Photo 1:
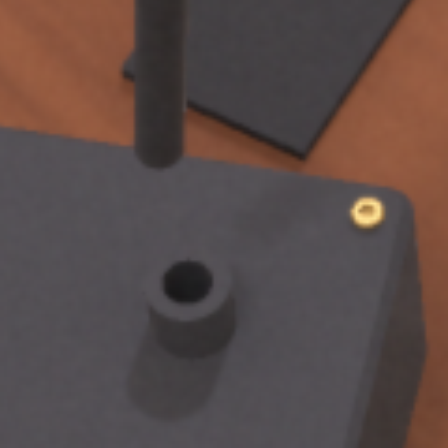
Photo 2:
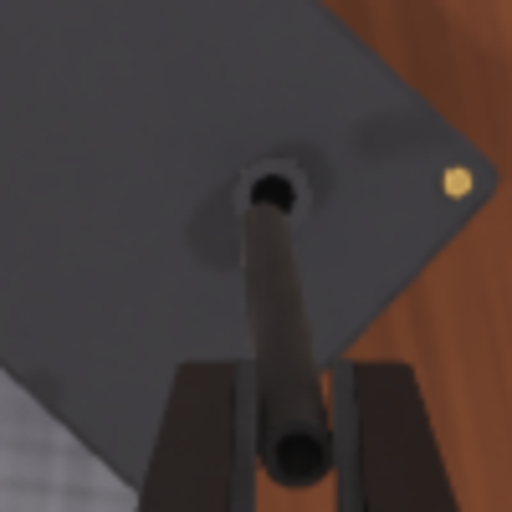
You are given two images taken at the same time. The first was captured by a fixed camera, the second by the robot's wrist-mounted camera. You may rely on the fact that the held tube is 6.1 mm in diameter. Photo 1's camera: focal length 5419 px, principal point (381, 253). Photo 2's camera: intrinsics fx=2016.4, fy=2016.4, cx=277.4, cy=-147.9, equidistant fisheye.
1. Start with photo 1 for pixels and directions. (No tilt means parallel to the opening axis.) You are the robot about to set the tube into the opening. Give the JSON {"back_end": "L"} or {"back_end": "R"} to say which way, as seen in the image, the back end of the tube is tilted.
{"back_end": "R"}
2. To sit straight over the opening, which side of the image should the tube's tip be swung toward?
Right
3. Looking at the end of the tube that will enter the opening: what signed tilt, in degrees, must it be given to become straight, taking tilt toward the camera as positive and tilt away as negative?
6°
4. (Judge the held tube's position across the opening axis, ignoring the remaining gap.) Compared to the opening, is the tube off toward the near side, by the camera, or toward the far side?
Toward the near side, 1.1 mm.
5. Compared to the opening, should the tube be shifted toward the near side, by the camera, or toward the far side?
Toward the far side, 1.1 mm.
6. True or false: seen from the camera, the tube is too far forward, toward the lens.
True
